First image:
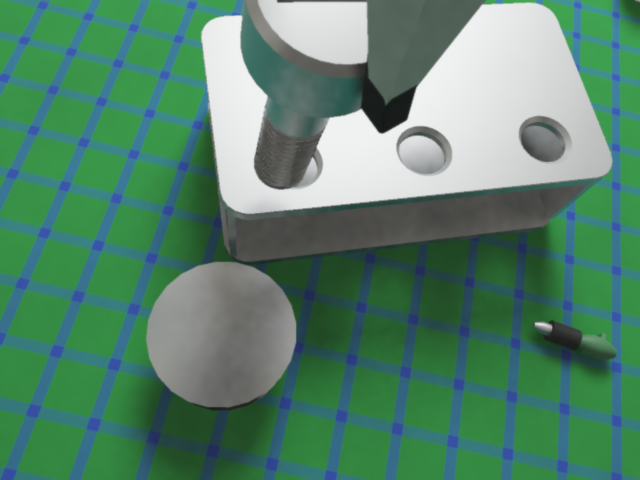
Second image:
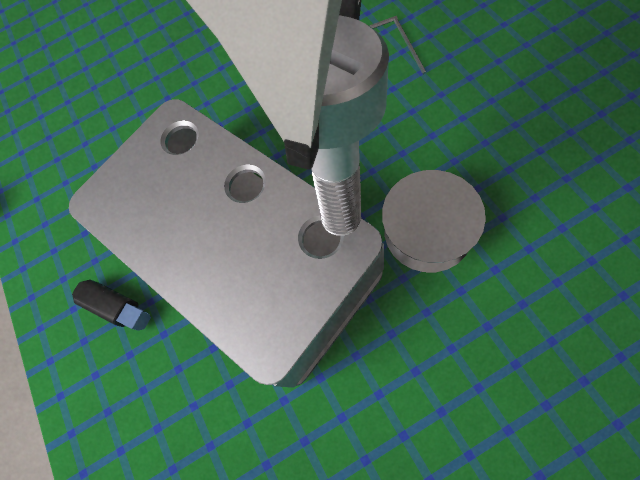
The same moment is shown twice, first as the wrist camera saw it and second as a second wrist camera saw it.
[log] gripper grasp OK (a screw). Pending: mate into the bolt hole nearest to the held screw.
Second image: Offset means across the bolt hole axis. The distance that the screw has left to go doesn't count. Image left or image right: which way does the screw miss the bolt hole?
Image right

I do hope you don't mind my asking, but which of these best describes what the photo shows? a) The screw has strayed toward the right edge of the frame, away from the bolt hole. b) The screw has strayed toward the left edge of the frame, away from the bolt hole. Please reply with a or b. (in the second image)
a

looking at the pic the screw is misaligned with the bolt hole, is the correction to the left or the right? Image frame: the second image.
to the left

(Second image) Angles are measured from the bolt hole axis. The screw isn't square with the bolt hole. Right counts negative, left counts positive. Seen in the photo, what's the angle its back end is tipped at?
-4°

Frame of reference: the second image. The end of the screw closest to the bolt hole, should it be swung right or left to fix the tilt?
It should be swung right.

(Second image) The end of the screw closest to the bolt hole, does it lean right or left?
It leans left.

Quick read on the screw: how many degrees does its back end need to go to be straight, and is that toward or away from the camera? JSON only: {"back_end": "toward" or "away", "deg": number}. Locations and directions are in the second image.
{"back_end": "toward", "deg": 7}
